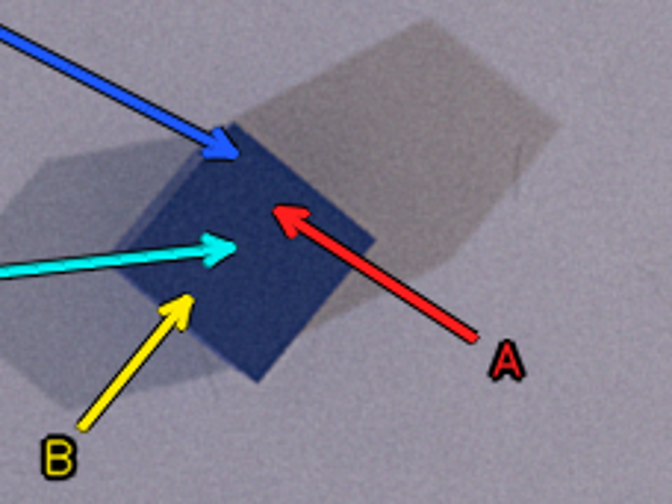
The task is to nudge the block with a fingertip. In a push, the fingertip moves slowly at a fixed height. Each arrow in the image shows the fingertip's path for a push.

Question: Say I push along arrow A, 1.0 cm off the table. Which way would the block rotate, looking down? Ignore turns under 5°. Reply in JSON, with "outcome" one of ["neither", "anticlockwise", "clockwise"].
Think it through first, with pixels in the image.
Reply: The push goes from [472, 337] to [278, 210].
In the image, it goes mostly left.
The center of mass is at [233, 250].
The push's line passes above the center of mass.
Pushing left, above the center of mass, turns it counterclockwise.
Answer: {"outcome": "anticlockwise"}
